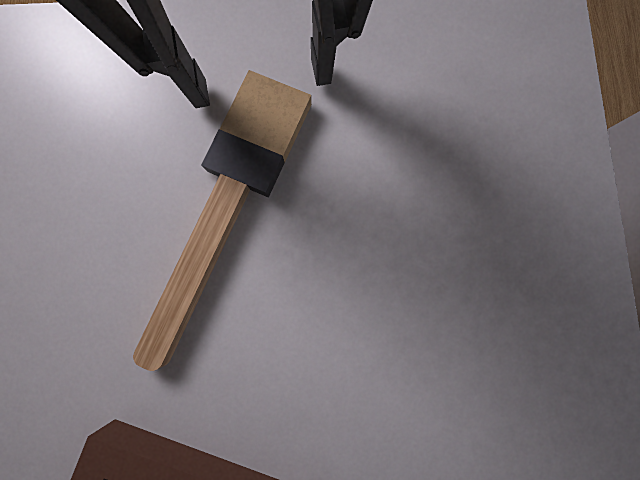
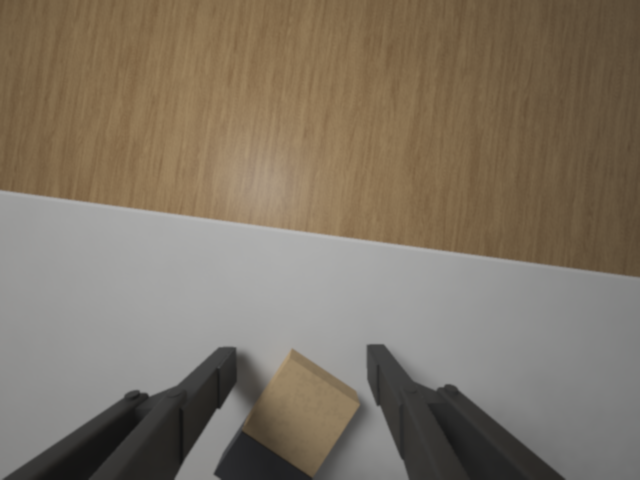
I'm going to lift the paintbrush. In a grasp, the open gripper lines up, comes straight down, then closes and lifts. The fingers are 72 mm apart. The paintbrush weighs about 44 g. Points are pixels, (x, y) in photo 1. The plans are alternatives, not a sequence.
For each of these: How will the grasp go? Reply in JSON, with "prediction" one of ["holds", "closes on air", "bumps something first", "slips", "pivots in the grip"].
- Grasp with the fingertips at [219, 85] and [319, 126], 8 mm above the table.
{"prediction": "holds"}
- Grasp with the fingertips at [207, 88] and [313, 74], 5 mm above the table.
{"prediction": "slips"}
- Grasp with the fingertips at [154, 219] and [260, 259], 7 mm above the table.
{"prediction": "holds"}
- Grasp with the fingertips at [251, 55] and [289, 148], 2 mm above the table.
{"prediction": "bumps something first"}
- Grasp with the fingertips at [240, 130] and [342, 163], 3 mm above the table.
{"prediction": "bumps something first"}
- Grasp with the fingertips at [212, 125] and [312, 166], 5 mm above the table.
{"prediction": "holds"}
